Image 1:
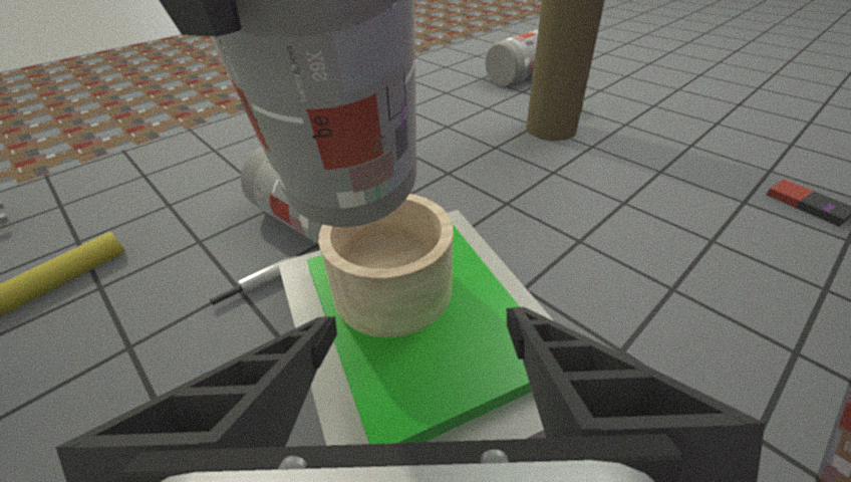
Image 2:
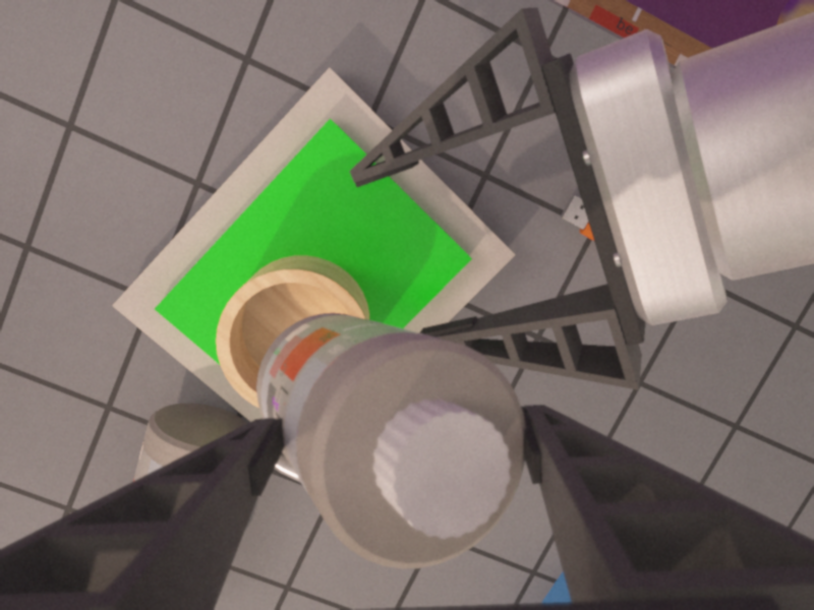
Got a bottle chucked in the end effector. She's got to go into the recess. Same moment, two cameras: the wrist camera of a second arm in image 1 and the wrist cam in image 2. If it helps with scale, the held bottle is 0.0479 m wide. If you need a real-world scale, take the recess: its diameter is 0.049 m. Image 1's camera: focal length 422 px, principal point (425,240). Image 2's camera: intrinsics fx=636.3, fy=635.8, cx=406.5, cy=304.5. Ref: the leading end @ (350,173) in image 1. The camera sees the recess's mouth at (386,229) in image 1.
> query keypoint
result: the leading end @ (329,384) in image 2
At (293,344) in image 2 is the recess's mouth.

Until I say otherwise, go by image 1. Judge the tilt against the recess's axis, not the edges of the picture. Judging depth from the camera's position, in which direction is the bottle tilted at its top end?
Toward the camera's position
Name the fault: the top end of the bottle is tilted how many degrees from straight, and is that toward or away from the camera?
19.1 degrees toward the camera
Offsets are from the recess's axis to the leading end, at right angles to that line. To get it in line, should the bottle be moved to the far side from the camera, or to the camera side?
To the far side from the camera, 11.7 mm.
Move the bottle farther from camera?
Yes
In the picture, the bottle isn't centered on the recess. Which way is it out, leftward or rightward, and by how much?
Leftward, 10.9 mm
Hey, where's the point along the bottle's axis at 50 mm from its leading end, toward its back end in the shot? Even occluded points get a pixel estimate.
(322,49)
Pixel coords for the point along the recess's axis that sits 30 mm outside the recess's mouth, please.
(379,170)
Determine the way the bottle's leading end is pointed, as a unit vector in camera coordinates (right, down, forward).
[-0.01, 0.50, 0.86]
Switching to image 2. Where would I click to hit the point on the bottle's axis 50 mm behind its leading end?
(375,417)
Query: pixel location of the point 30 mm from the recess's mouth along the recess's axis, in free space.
(283,369)
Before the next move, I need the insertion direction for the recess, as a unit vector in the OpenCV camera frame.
[-0.06, -0.22, 0.97]
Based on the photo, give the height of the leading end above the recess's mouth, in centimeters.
3.71 cm
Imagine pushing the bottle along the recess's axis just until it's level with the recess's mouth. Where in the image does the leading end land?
(335,351)
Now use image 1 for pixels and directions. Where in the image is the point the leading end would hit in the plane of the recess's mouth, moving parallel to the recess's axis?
(363,250)
